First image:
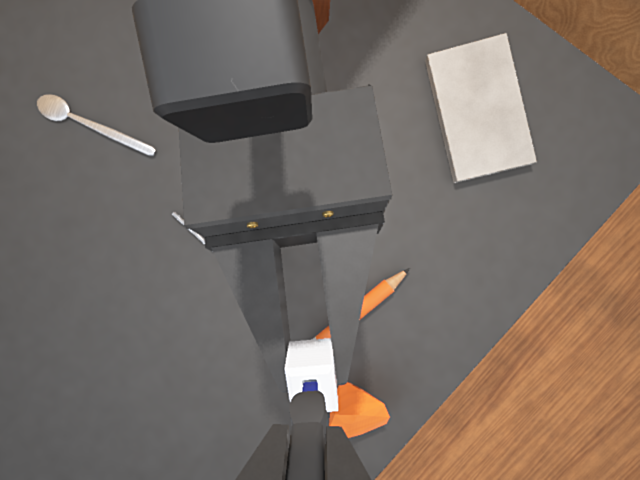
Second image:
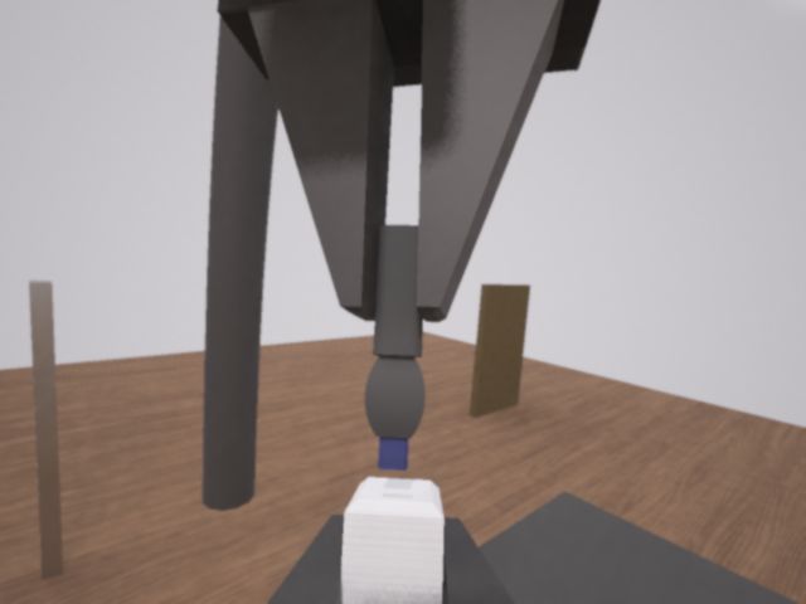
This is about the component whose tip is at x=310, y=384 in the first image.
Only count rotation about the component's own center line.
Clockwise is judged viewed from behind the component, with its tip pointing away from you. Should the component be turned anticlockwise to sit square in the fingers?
no
